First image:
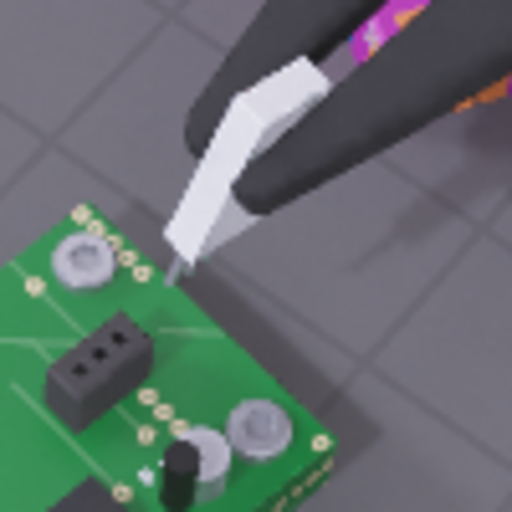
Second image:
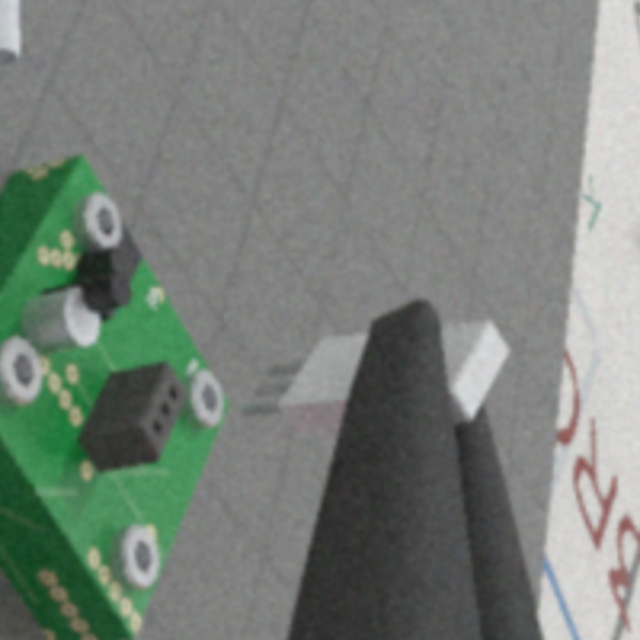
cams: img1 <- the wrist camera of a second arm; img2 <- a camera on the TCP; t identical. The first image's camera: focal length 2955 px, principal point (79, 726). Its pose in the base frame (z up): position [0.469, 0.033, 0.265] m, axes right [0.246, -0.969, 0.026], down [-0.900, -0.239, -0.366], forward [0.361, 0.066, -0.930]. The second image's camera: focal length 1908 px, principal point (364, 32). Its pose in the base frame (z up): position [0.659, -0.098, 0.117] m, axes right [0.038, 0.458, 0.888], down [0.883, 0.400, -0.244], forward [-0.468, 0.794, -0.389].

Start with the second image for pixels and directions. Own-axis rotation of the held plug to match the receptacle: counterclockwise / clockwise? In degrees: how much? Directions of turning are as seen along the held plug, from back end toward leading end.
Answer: 0 deg
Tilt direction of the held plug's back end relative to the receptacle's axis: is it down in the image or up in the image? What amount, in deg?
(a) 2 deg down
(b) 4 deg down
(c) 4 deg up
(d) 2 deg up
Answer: b
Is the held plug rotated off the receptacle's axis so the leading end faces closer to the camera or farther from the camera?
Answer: Farther
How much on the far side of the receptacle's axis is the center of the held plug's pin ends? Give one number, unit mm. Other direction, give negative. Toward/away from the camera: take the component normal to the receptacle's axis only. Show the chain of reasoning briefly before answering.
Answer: The second image: leading end at (256, 390), receptacle at (165, 410)
The first image: leading end at (187, 271), receptacle at (100, 353)
Let g be the gap along the axis, d the offset away from the second image's camera, and s the offset downward in the second image
s ≈ -0.2 mm
In the second image it looks 8.5 mm out along the axis: 0.86 g + 0.52 d = 8.5
In the first image it looks 7.4 mm across the axis (right is positive): -0.99 d - 0.16 s = 7.4
Solving: g = 14.4 mm, d = -7.4 mm
Answer: -7.4
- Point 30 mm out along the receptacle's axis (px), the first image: (112, 183)
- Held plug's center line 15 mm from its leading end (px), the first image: (241, 171)
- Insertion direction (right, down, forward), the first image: [-0.03, 0.37, 0.93]
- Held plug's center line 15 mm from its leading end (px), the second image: (380, 379)
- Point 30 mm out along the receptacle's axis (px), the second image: (438, 356)
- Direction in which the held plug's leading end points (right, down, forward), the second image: [-0.76, 0.18, 0.62]
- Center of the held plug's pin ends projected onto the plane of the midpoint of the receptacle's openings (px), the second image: (125, 416)
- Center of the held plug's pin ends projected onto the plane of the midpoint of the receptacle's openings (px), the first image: (178, 349)
